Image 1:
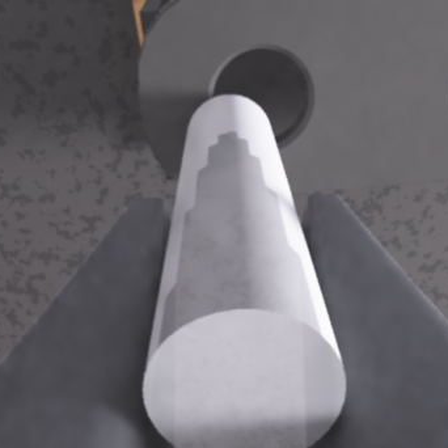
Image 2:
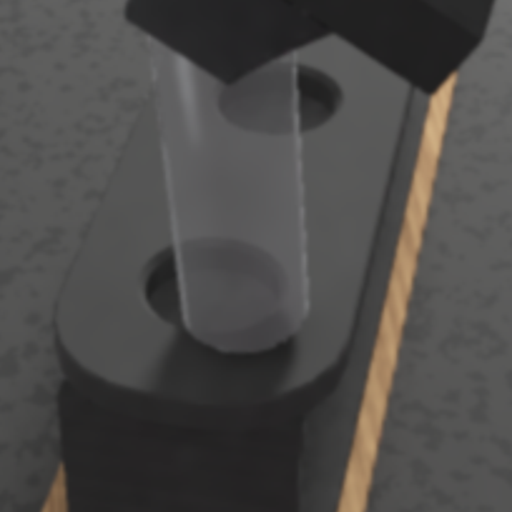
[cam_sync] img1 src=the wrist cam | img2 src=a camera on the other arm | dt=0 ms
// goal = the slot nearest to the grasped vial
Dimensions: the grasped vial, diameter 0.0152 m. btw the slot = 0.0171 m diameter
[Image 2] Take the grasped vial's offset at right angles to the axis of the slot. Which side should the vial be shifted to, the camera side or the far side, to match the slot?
The far side, 7 mm.
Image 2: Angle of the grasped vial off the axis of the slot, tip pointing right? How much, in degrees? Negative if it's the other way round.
5
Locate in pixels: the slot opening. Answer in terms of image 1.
(261, 101)
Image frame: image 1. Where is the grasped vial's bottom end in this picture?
(229, 137)
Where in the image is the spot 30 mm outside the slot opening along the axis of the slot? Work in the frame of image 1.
(275, 171)
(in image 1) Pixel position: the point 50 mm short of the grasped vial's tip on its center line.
(236, 264)
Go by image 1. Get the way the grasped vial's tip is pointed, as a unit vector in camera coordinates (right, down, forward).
[-0.02, -0.53, 0.84]
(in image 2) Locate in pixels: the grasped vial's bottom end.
(246, 316)
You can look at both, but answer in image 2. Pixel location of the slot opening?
(212, 283)
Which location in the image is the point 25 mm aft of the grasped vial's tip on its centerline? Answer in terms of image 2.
(230, 143)
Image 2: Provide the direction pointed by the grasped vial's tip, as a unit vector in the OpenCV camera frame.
[0.13, 0.71, 0.69]
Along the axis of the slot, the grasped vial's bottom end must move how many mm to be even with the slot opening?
1 mm
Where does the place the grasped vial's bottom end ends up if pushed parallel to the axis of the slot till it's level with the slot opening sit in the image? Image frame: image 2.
(245, 321)
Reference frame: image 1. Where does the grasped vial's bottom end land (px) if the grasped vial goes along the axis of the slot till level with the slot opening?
(229, 135)
